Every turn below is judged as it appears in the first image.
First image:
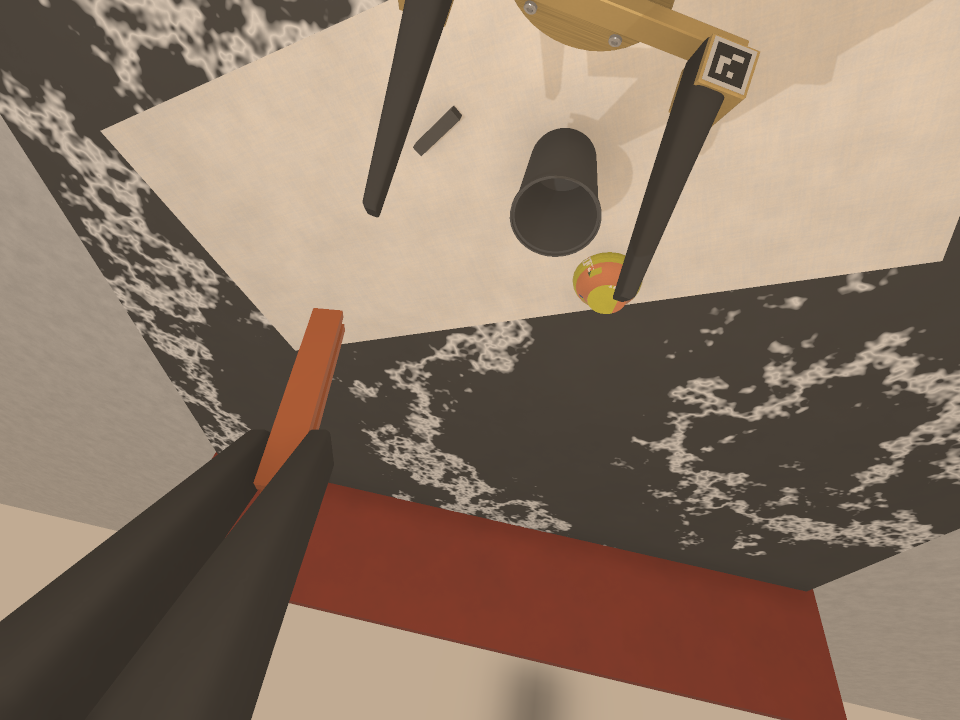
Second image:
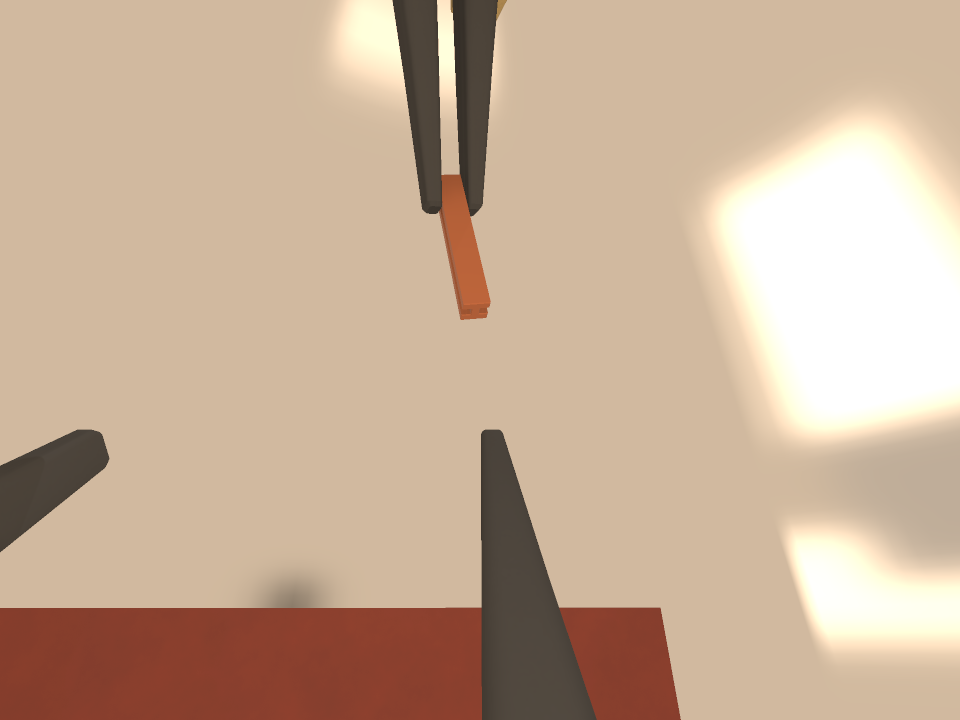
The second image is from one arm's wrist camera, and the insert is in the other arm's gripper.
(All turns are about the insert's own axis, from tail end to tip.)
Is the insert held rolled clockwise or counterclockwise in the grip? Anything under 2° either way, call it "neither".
clockwise
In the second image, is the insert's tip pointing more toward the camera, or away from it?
toward
